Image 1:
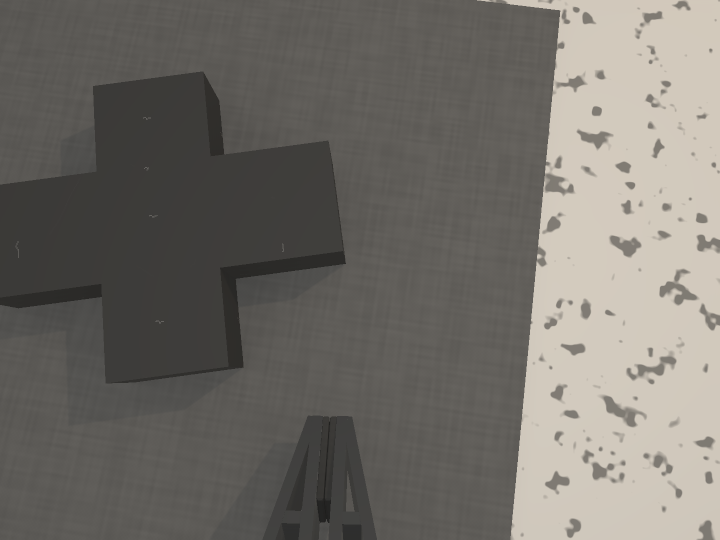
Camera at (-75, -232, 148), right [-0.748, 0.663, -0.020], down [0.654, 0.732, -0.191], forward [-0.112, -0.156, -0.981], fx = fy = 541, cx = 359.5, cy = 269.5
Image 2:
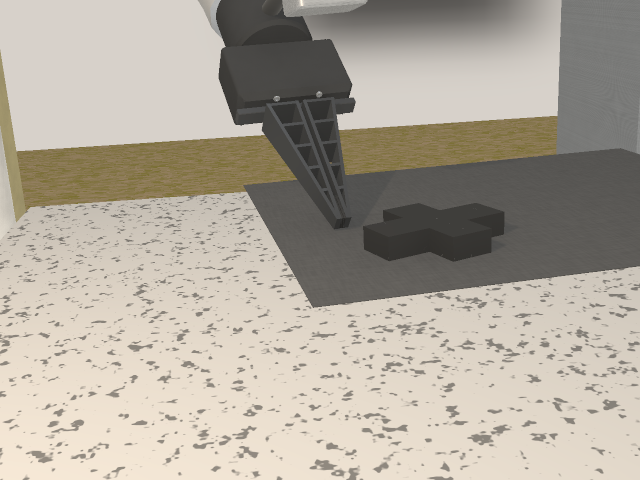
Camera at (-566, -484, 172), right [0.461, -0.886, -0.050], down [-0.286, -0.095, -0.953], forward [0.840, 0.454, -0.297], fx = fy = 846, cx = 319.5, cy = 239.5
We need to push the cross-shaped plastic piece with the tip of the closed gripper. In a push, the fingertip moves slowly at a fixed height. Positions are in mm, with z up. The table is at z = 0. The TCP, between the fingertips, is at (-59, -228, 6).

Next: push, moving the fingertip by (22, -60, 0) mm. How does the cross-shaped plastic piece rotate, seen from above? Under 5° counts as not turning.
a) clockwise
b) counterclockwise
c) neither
a

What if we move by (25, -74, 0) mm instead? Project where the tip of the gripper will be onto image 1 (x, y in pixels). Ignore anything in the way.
(82, 279)

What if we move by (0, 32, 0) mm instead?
(417, 531)

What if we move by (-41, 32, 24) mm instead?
(571, 426)
